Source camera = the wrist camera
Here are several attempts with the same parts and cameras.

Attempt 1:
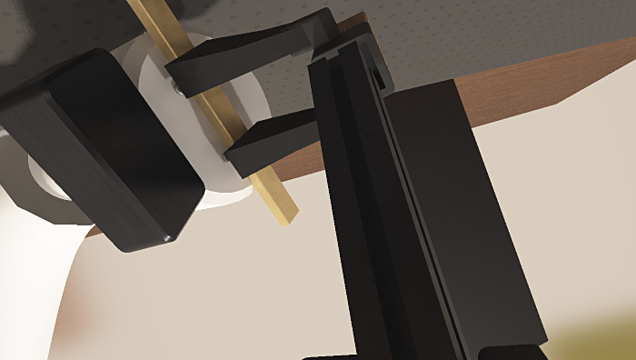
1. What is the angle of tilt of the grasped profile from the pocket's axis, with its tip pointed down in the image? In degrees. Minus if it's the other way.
-18
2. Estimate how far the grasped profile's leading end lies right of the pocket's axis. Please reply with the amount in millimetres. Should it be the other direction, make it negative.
-3
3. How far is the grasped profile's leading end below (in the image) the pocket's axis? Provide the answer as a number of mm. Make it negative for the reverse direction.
-7
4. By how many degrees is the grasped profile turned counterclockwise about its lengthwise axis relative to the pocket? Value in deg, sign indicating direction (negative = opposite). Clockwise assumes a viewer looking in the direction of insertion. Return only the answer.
2
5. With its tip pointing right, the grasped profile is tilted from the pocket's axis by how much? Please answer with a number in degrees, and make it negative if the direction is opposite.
-8
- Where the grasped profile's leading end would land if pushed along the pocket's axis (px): [343, 55]

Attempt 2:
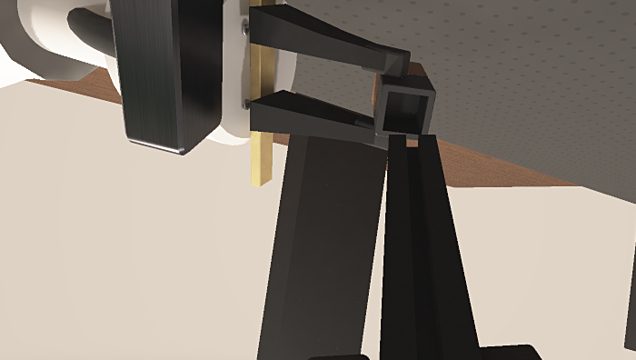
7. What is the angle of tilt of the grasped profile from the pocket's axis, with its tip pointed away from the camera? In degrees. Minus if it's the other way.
2
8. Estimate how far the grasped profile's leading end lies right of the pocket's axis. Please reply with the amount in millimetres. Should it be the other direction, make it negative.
-2
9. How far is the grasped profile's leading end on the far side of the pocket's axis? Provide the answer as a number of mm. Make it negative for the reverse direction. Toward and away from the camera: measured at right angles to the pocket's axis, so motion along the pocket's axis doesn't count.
-1
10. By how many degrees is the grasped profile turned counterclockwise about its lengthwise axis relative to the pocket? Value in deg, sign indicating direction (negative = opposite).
9
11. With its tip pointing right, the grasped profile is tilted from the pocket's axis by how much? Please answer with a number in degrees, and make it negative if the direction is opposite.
4
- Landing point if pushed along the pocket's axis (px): [400, 113]

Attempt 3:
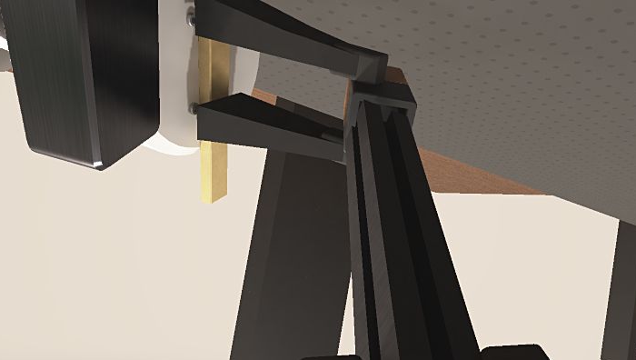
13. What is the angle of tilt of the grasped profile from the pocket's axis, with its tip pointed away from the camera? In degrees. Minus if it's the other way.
-6
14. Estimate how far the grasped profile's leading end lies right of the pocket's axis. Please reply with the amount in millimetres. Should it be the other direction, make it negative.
-1
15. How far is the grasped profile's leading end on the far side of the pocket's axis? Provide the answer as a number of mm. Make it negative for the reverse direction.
-5
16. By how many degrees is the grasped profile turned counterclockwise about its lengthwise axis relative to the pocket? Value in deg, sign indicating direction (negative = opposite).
-13
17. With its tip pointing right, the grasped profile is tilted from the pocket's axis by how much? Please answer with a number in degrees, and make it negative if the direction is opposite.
0
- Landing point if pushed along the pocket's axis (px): [373, 116]

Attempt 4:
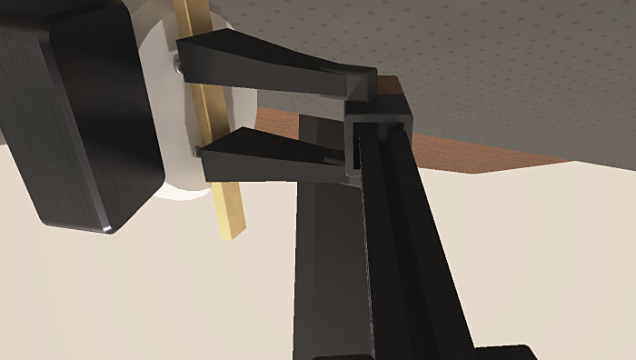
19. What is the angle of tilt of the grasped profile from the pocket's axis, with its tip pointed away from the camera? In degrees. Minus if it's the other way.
0
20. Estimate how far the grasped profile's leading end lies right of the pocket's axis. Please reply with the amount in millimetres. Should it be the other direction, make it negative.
1
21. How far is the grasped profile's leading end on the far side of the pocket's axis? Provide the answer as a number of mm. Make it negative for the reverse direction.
2
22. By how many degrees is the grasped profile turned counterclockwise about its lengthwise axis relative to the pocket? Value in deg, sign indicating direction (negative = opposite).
1
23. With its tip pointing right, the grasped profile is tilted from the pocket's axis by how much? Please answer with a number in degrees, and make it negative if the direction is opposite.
0
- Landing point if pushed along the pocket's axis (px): [381, 150]
